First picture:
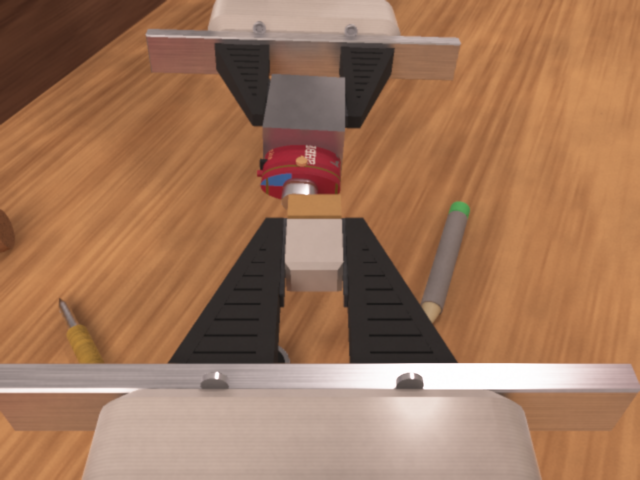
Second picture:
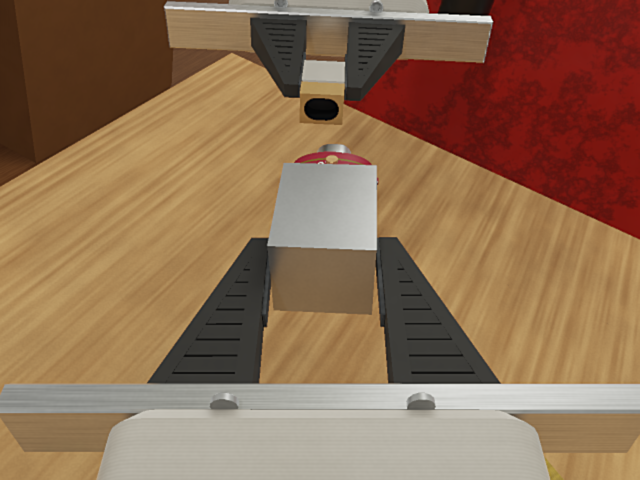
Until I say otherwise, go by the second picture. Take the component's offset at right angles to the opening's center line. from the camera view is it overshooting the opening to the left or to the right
to the right
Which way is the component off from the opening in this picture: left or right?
right
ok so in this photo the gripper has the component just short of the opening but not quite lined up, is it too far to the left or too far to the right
too far to the right
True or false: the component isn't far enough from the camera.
False
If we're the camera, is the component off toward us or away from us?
away from us
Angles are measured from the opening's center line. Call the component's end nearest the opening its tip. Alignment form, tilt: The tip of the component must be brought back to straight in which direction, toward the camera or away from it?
The tip must be brought back 2° away from the camera.
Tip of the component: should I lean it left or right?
Left.
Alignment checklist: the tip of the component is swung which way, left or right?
right
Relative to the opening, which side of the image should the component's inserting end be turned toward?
Left
